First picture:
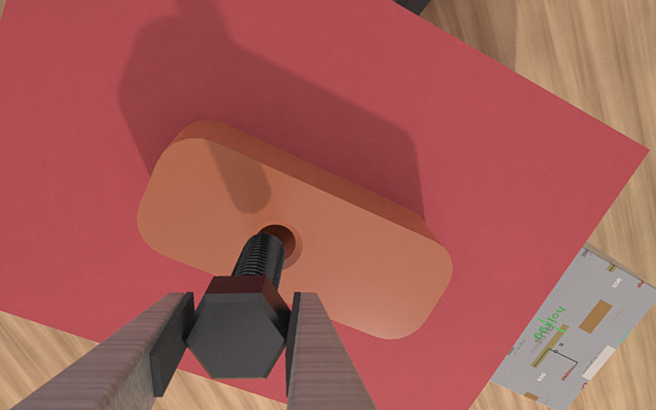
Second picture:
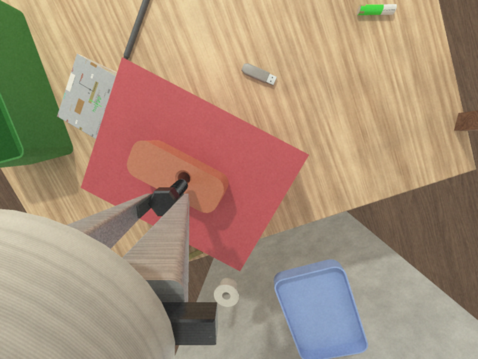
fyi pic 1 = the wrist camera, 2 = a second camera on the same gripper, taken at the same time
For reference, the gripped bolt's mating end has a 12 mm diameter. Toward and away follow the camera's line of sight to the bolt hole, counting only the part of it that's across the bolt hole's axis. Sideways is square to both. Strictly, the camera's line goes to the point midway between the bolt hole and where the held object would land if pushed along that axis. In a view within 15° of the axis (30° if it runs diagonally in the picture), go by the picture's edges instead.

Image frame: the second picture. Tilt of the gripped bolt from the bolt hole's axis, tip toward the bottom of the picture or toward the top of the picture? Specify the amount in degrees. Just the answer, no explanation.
6 deg up

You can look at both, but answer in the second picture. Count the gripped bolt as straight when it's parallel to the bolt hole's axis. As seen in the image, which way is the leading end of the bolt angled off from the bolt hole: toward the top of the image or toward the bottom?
top

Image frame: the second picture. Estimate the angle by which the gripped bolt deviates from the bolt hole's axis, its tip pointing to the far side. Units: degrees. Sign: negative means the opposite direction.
4

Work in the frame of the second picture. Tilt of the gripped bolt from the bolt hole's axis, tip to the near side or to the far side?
far side

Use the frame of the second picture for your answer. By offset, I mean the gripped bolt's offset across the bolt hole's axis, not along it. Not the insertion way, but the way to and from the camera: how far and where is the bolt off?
1 mm too close to the camera

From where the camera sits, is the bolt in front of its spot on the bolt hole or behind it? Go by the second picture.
in front

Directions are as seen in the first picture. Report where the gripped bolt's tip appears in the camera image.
(264, 251)

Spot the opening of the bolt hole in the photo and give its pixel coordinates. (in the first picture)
(275, 246)

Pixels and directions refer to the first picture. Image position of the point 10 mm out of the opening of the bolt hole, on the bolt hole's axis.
(275, 260)

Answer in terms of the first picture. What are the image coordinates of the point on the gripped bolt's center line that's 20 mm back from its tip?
(254, 282)

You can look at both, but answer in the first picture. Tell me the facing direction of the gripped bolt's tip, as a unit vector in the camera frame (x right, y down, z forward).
[0.00, -0.28, 0.96]

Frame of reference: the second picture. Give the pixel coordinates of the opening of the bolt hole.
(183, 178)

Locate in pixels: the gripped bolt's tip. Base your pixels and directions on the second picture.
(181, 185)

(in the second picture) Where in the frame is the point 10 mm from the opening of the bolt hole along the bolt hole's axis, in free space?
(179, 180)

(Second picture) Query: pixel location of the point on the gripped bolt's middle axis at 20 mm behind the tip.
(174, 192)

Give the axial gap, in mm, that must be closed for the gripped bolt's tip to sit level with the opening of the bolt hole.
11 mm

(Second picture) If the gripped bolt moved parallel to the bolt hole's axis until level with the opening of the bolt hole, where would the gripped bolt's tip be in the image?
(186, 182)

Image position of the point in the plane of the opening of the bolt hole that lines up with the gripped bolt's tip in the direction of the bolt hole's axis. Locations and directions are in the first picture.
(265, 235)
